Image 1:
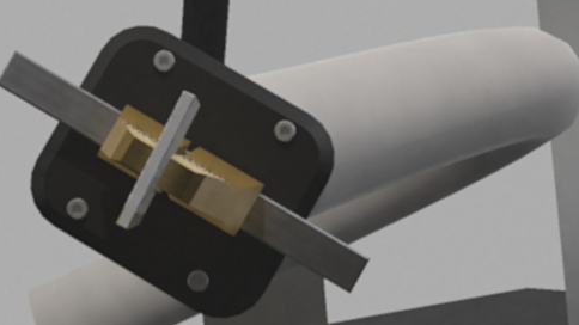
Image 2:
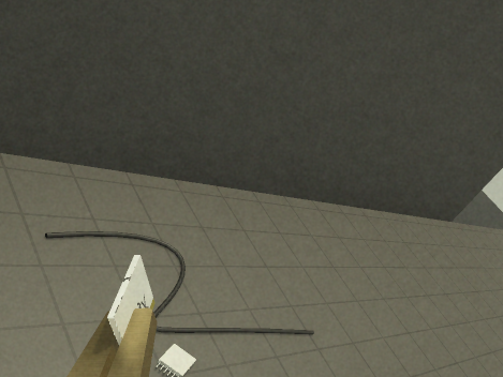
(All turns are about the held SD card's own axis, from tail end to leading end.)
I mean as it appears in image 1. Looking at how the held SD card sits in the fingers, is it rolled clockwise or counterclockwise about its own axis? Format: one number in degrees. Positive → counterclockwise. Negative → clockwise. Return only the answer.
3
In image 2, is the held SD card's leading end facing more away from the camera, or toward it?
away
